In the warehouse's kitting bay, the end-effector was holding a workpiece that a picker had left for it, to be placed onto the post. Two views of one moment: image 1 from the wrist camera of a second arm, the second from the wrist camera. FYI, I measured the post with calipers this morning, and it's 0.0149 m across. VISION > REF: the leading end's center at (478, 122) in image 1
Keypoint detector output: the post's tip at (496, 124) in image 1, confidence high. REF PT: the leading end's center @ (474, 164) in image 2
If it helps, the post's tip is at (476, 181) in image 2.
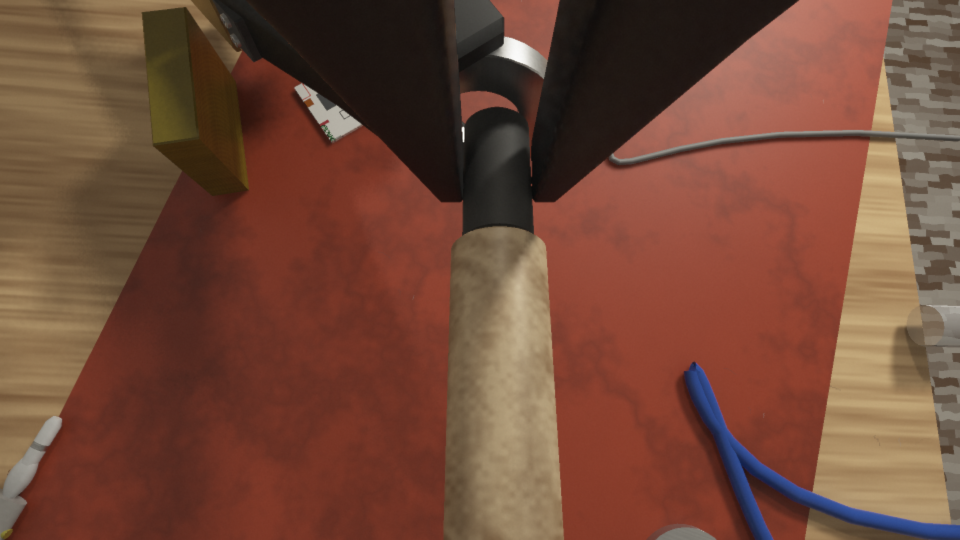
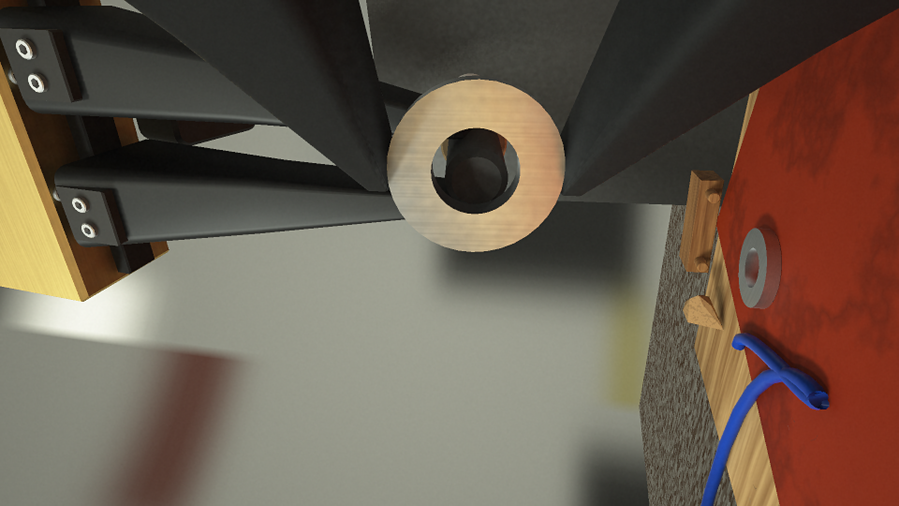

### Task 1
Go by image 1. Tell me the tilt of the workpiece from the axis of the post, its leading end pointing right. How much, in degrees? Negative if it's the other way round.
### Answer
0

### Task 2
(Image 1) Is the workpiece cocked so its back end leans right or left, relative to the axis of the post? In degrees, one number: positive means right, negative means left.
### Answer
0

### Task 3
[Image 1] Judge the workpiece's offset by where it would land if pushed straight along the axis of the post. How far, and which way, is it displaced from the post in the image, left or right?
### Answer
4 mm left

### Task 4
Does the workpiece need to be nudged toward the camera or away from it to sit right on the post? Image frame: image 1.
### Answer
Away from it

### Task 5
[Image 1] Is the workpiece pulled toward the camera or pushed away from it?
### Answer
pulled

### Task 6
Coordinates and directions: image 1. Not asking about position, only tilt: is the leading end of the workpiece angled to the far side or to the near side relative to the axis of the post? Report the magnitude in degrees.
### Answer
0°

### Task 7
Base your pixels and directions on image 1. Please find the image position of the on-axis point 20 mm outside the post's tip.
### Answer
(495, 61)

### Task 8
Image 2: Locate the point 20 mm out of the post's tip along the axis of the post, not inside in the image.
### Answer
(479, 215)

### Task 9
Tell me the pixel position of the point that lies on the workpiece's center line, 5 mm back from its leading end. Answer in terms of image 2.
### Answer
(475, 171)

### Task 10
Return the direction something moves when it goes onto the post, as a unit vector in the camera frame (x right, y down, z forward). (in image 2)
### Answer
[0.02, -0.46, 0.89]

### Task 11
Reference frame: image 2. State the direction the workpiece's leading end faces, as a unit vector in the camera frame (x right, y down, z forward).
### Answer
[0.02, -0.46, 0.89]

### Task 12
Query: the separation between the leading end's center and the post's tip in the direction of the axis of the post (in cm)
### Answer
0.0

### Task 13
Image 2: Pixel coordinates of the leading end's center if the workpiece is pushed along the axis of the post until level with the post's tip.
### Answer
(474, 164)

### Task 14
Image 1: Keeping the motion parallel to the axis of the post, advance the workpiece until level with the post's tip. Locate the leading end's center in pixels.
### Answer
(478, 122)

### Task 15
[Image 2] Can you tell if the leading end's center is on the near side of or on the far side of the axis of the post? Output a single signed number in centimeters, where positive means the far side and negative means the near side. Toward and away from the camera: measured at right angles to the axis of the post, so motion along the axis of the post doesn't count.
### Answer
-0.4

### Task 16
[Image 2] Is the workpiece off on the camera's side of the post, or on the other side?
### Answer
the camera's side
